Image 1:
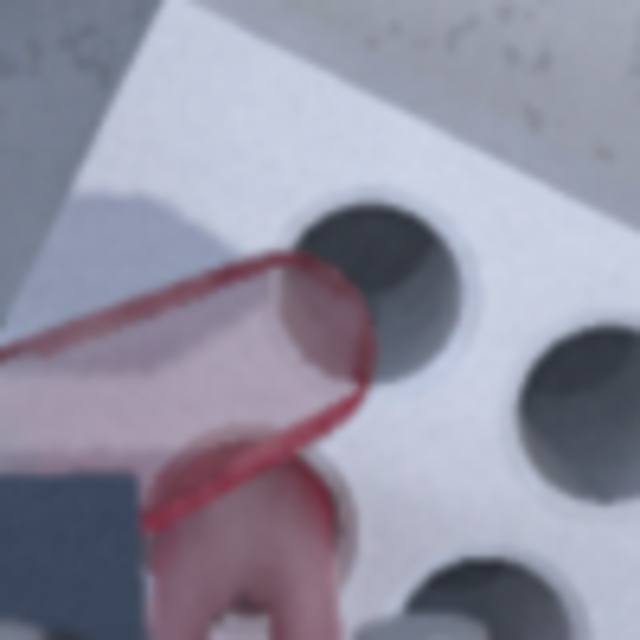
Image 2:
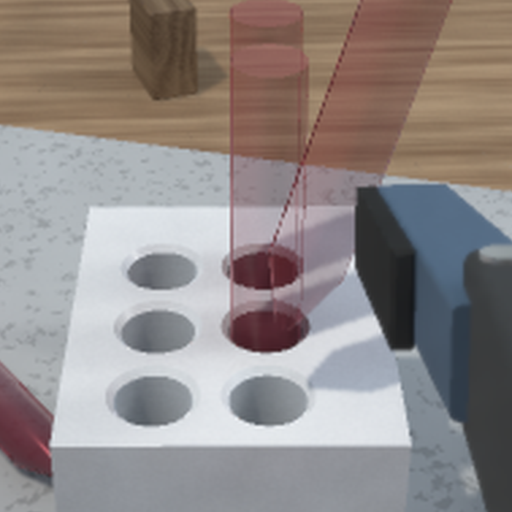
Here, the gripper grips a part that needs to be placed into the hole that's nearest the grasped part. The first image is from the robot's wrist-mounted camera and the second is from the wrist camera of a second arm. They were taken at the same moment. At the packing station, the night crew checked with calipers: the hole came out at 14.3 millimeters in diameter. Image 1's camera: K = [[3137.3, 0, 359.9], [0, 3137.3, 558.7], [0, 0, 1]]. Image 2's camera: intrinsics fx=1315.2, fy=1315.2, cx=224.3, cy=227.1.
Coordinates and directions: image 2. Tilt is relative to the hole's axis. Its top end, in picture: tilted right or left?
right
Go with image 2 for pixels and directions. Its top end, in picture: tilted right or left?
right
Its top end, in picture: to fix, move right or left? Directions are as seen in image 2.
left
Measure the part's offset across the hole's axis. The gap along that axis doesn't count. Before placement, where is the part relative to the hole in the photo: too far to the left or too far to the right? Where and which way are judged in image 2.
It's too far to the right.
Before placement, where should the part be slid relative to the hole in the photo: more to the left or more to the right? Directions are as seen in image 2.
It should be slid more to the left.
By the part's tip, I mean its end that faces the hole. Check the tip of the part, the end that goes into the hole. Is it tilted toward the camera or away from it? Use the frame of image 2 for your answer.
Toward the camera
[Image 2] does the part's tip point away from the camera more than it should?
no
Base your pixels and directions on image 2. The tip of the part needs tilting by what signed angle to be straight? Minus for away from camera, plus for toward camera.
-10°
